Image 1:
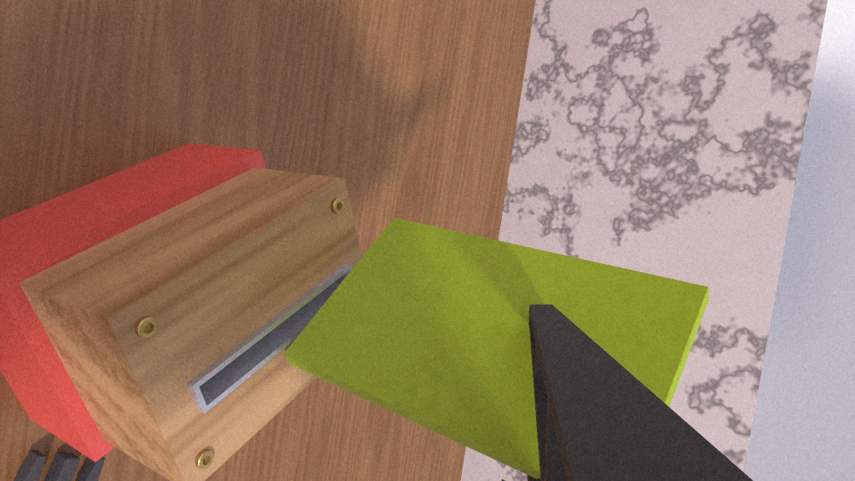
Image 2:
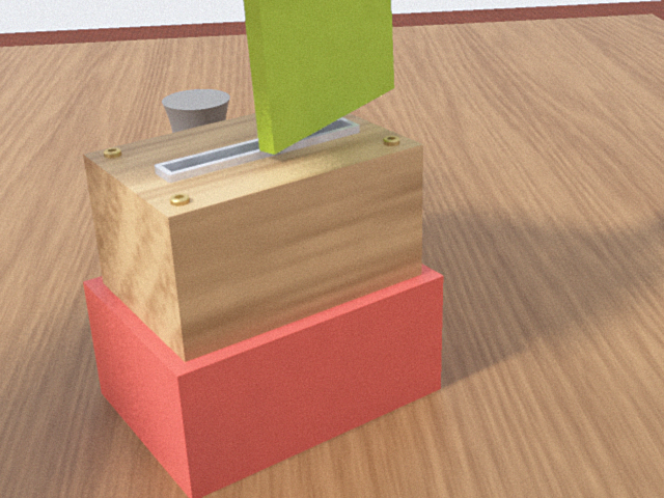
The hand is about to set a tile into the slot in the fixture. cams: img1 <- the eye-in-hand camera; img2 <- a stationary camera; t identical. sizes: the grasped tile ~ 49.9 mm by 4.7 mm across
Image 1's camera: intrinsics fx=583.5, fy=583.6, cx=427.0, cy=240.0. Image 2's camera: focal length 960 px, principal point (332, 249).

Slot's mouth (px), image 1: (286, 330)
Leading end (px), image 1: (345, 285)
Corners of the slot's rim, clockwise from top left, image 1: (199, 387), (349, 270), (352, 286), (206, 405)
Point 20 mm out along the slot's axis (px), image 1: (348, 350)
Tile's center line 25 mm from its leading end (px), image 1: (419, 310)
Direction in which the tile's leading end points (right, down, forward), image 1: [-0.80, -0.19, 0.56]
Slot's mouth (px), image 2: (261, 144)
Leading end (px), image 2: (331, 118)
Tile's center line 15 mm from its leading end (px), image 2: (327, 60)
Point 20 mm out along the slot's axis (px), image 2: (256, 62)
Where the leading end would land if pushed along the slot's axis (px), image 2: (331, 125)
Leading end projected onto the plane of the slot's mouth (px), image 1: (340, 284)
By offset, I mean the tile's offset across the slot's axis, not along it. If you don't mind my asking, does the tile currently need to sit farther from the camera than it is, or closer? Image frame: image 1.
closer
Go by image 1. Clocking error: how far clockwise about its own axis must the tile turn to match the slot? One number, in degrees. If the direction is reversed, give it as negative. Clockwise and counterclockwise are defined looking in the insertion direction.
18
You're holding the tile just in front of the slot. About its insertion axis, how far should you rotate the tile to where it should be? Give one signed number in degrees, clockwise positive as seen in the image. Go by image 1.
+18°
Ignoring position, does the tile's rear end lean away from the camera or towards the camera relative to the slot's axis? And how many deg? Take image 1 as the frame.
1° towards
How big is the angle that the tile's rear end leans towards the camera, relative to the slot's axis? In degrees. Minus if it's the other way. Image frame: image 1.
1
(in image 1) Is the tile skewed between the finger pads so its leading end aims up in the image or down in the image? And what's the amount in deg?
2° up
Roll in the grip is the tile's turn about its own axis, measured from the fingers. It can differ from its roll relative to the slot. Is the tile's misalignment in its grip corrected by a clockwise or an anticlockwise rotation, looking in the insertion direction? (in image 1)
Clockwise
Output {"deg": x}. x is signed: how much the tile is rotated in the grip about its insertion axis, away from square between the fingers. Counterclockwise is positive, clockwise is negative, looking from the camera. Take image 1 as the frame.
{"deg": 31}
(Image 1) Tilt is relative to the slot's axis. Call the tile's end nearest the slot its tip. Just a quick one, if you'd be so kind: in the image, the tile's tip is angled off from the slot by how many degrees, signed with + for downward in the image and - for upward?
-3°
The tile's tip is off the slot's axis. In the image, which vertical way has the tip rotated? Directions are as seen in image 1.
Up
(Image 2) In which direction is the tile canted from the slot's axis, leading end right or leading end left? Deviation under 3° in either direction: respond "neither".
neither
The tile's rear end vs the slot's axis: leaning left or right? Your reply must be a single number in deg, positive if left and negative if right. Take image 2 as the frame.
2
